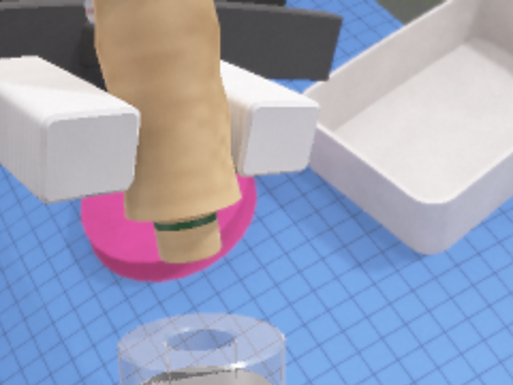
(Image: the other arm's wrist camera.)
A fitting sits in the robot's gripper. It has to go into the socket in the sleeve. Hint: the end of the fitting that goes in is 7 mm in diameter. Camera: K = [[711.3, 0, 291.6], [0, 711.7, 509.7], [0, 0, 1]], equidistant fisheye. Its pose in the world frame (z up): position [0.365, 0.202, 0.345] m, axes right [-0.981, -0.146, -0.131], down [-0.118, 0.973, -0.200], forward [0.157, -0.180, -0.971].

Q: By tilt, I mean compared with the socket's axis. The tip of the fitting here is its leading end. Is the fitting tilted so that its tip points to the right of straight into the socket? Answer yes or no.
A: yes
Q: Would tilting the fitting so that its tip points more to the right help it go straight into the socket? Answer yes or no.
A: no
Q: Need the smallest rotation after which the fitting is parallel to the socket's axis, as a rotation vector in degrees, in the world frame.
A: [6, -4, -4]
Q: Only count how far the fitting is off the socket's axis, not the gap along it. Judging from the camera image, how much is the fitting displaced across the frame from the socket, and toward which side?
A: 0.8 mm toward the left
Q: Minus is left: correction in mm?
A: 0.8 mm
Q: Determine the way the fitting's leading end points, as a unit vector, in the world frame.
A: [-0.09, 0.63, -0.77]
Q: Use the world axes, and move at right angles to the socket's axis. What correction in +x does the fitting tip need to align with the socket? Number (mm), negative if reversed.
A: -1.1
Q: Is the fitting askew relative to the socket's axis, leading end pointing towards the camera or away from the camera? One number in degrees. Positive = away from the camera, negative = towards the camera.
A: 4
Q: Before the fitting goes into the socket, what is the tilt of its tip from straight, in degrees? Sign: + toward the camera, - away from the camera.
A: -4°
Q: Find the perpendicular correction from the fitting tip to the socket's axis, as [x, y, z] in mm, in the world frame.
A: [-1.1, 0.6, 0.6]
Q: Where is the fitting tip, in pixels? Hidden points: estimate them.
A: (190, 253)
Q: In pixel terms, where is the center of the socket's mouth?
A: (200, 337)
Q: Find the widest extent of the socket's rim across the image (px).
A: 69 px
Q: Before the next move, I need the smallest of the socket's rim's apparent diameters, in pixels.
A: 23 px
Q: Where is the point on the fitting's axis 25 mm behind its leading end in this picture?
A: (156, 31)
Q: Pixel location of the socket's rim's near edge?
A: (201, 349)
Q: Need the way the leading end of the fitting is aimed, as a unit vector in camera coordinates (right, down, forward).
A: [0.09, 0.78, 0.62]
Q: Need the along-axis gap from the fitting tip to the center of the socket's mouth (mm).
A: 9.7 mm
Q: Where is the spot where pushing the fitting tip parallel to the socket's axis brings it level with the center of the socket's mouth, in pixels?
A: (194, 334)
